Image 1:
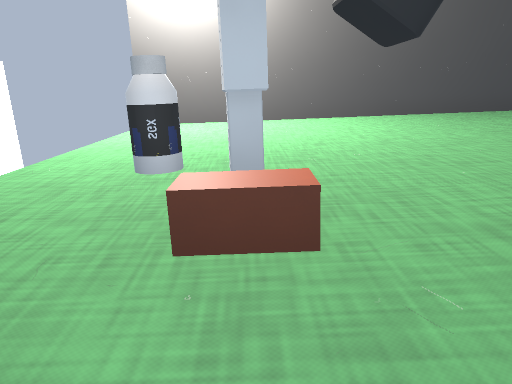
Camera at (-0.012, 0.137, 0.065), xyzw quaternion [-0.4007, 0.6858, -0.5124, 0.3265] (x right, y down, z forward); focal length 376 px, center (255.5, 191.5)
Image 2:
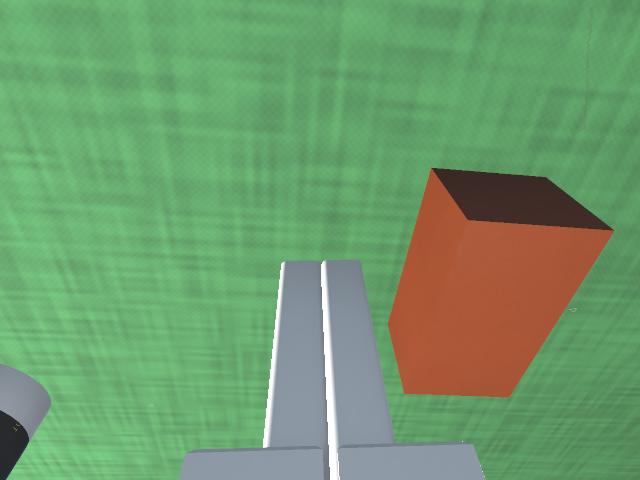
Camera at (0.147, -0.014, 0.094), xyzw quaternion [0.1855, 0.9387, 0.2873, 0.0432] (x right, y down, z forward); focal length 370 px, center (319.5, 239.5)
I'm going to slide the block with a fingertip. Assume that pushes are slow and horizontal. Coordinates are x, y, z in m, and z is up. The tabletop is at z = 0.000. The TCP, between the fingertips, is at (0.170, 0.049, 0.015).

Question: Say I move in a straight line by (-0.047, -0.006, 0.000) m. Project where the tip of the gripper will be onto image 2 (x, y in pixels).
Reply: (489, 207)

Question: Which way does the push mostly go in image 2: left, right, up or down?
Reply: right

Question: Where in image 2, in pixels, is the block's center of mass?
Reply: (472, 289)

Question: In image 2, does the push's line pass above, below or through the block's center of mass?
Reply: Above it

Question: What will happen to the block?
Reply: It slides, and turns clockwise by about 35° (seen from above).
